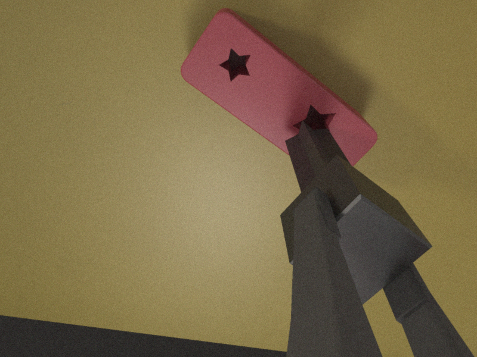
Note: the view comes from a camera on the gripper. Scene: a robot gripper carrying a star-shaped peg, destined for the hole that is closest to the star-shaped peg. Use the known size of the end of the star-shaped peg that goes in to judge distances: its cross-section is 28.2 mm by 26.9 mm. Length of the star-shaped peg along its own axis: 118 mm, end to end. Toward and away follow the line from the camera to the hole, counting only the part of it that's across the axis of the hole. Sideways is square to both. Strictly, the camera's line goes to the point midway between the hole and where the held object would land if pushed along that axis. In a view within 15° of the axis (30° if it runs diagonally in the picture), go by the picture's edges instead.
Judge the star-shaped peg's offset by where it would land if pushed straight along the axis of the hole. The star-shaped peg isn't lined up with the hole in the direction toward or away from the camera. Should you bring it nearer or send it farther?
Nearer
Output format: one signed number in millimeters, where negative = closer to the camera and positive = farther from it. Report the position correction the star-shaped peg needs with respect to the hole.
-4
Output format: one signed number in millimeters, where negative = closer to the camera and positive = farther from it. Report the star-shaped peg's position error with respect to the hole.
4
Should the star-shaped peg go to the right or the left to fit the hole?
It should go to the right.
